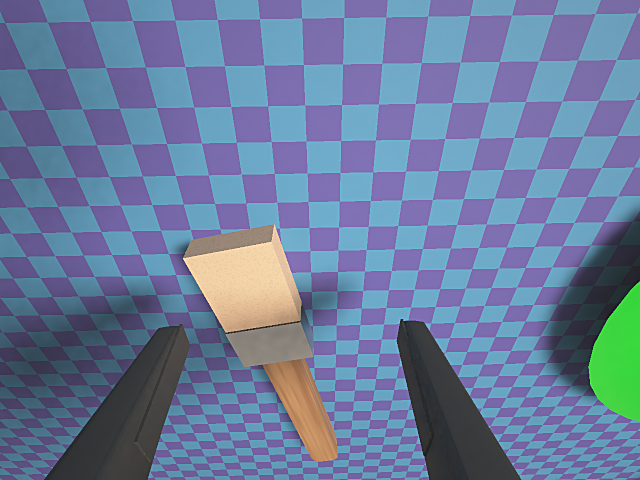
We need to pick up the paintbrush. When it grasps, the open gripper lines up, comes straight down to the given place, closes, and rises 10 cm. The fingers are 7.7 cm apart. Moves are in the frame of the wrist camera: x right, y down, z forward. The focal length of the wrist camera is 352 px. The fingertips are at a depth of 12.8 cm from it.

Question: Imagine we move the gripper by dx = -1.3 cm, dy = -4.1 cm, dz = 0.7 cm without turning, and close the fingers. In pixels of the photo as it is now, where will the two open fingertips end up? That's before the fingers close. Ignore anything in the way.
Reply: (158, 223) and (360, 219)

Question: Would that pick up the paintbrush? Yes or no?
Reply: No

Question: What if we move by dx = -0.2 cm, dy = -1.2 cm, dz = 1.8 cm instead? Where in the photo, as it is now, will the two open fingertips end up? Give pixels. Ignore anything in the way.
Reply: (198, 293) and (383, 289)

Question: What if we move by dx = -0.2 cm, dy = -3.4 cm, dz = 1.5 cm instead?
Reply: (195, 242) and (384, 238)
